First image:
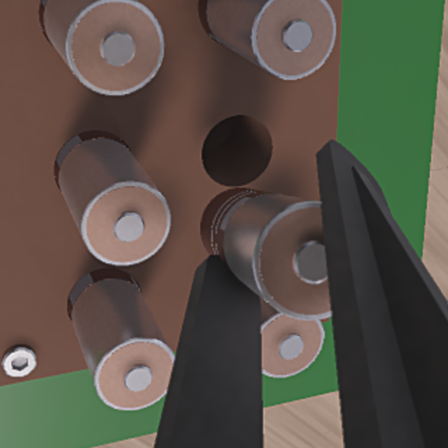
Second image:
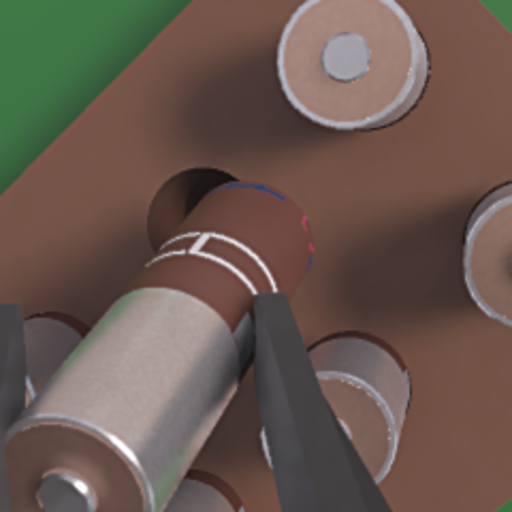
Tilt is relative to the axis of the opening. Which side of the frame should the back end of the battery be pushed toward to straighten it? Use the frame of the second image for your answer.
Right
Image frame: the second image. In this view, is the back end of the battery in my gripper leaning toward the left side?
Yes
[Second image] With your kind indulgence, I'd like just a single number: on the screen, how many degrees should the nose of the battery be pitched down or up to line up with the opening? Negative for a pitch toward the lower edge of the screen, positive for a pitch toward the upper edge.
-20°
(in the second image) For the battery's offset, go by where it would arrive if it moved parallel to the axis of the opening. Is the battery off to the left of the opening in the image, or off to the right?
It's off to the right.
